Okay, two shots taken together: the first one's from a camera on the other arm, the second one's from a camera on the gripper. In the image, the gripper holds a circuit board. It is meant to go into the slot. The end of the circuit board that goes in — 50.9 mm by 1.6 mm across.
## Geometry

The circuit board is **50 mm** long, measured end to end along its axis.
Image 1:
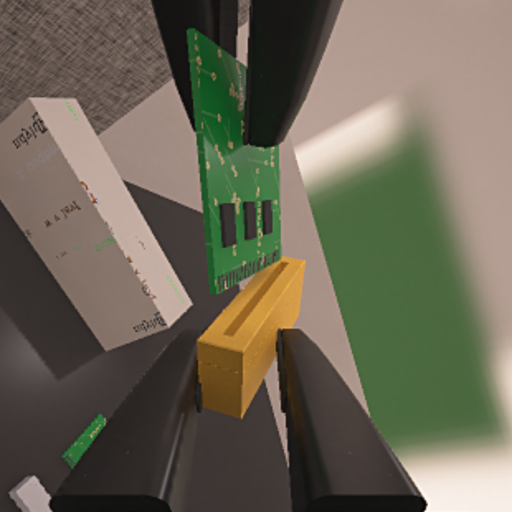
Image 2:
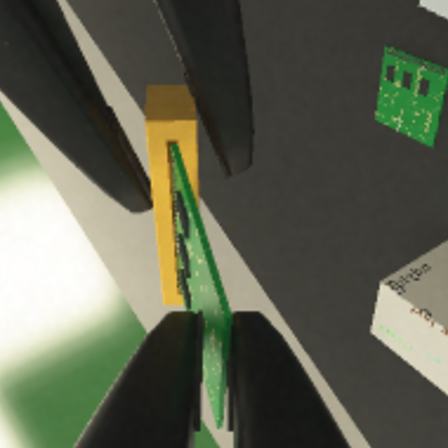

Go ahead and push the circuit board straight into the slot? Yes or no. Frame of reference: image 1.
No. Swing the circuit board's tail end 5.3° to the right and 14.7° nearer to the camera, pivoting on its leading end. Shift the circuit board 0.0027 m to the right and 0.0072 m further from the camera. Then slide it straight in.
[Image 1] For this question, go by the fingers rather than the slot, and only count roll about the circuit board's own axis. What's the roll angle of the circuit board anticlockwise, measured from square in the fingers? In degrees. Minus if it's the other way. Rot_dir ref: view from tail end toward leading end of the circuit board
-2.2
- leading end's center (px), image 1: (252, 274)
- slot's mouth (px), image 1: (260, 292)
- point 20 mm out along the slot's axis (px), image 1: (264, 229)
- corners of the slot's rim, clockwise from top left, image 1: (281, 261), (288, 262), (232, 336), (222, 334)
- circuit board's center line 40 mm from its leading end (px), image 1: (245, 112)
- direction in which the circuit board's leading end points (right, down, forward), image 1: [0.05, 0.93, 0.36]
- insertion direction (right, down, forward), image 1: [-0.03, 0.81, 0.58]
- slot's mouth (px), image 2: (177, 226)
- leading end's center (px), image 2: (177, 222)
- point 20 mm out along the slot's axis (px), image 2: (179, 269)
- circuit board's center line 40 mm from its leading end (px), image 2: (213, 346)
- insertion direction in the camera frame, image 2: [-0.10, -0.70, 0.71]
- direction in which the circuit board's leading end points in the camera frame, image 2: [-0.26, -0.82, 0.52]
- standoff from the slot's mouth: 0.0096 m
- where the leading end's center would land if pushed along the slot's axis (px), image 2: (177, 203)
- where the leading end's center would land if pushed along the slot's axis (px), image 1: (251, 303)
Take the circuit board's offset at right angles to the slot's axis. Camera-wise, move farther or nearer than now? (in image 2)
Farther
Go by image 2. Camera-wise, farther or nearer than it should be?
Nearer
